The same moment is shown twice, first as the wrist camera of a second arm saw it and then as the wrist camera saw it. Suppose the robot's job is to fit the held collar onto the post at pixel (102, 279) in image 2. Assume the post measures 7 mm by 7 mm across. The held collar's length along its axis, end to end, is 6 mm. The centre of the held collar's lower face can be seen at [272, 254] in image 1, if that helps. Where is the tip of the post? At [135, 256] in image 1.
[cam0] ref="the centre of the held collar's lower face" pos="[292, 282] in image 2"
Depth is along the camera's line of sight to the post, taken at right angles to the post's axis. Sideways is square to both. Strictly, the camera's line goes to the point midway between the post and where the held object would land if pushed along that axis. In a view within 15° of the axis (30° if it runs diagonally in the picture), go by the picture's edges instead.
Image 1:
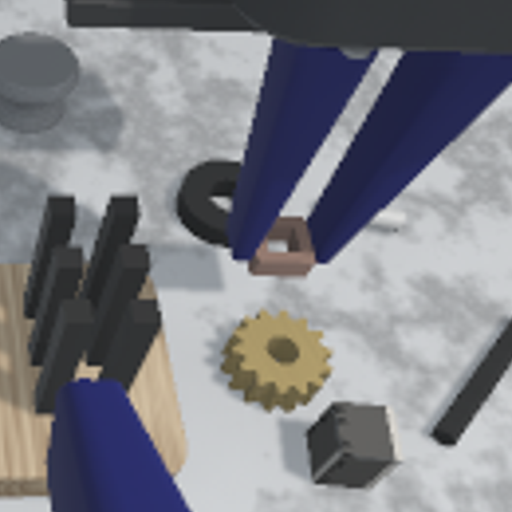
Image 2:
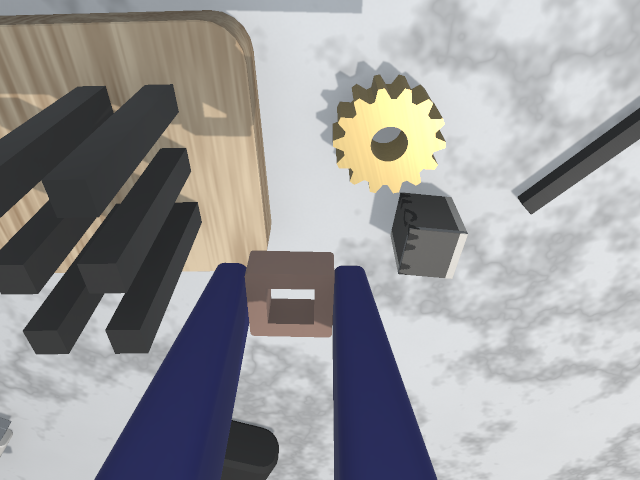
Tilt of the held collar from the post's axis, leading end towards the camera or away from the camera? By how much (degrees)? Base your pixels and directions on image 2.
0°
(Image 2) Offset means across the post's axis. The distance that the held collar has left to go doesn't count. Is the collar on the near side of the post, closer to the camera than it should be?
Yes
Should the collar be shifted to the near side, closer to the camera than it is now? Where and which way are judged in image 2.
No
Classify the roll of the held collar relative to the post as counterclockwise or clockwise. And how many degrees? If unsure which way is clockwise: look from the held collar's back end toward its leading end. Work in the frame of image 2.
clockwise, 3°
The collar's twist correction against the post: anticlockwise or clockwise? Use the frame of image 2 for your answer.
The twist correction is anticlockwise.
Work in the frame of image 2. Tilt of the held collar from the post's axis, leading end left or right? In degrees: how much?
0°
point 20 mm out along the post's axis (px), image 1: [155, 205]
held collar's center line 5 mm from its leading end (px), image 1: [279, 242]
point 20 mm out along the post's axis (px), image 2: [46, 368]
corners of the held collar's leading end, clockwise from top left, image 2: [249, 249], [334, 251], [331, 312], [255, 310]
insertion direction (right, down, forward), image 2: [0.01, -0.58, 0.82]
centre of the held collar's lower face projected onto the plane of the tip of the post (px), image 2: [293, 278]
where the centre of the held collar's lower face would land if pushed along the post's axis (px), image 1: [271, 256]
